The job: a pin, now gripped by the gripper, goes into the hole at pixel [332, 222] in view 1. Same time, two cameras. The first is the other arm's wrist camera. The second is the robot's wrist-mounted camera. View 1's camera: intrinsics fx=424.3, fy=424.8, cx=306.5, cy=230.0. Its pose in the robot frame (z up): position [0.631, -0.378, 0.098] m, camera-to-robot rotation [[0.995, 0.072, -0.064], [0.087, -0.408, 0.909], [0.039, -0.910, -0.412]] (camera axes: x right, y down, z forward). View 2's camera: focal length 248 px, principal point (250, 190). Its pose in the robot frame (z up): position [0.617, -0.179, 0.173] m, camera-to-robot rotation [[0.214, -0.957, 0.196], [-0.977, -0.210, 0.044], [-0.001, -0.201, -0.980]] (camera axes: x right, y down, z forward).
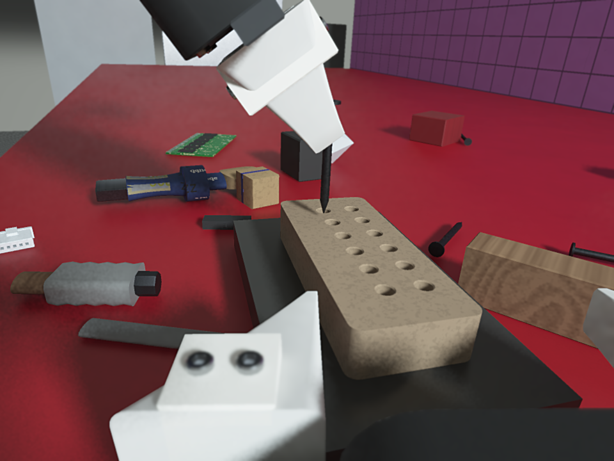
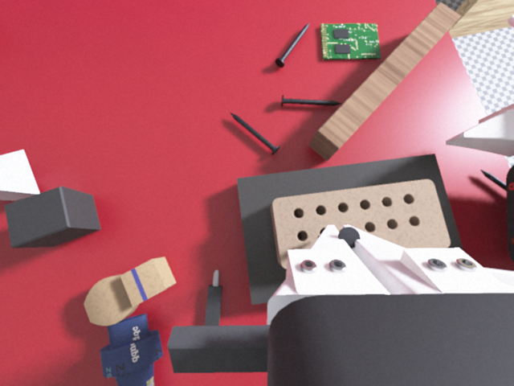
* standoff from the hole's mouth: 2.2 mm
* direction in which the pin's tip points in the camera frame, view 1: [-0.04, 0.91, 0.41]
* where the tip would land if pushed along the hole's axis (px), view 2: (317, 238)
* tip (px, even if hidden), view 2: (318, 238)
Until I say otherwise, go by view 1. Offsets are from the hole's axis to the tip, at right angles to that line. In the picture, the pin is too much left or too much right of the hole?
Too much left
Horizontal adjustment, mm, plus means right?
3.9 mm
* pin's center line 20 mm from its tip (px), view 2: (329, 238)
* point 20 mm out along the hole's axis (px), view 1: (335, 174)
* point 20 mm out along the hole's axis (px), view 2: (336, 231)
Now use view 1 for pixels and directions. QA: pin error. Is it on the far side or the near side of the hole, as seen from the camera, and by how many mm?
Far side, 3.9 mm
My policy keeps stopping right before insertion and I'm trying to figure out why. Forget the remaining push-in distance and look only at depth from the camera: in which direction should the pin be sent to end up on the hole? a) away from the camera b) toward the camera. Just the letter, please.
b
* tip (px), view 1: (323, 213)
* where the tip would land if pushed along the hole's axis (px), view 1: (323, 217)
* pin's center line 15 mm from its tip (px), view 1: (325, 178)
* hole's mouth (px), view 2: (324, 233)
